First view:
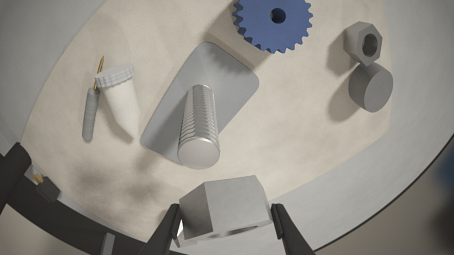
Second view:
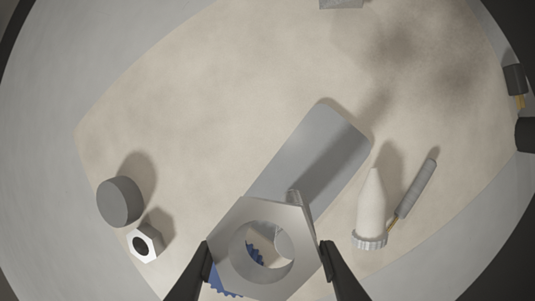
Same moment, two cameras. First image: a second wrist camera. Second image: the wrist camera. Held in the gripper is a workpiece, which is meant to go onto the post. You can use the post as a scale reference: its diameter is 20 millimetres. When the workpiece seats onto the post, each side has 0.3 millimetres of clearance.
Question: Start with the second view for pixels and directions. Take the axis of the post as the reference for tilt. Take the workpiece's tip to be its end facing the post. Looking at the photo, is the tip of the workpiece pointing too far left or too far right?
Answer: It's pointing too far right.
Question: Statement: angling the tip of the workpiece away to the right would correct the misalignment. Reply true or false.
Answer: false
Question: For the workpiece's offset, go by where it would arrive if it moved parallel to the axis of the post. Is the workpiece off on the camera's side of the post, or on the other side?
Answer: the camera's side
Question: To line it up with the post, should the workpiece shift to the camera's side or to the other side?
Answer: the other side
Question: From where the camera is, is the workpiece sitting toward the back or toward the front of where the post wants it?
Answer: front
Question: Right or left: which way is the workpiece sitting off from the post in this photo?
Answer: left
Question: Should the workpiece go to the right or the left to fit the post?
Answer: It should go to the right.
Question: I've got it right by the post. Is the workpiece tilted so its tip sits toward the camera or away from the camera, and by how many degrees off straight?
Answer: Tip away from the camera, 17°
